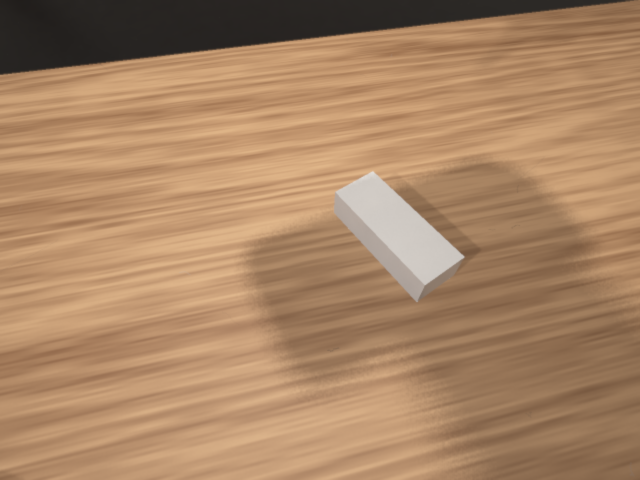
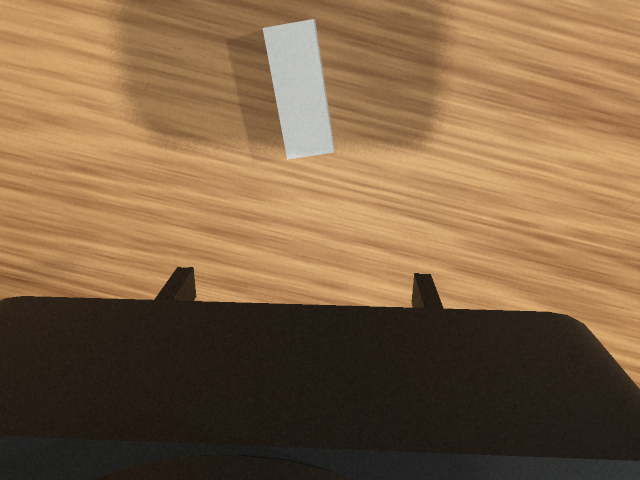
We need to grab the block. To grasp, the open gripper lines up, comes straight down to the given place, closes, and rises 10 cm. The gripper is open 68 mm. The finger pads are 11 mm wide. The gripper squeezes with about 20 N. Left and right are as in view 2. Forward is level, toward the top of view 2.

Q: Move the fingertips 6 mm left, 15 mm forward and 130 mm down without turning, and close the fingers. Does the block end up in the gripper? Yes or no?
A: Yes

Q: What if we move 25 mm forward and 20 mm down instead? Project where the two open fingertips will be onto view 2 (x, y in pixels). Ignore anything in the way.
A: [204, 187] and [409, 191]

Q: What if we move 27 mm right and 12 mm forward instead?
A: [279, 249] and [505, 255]
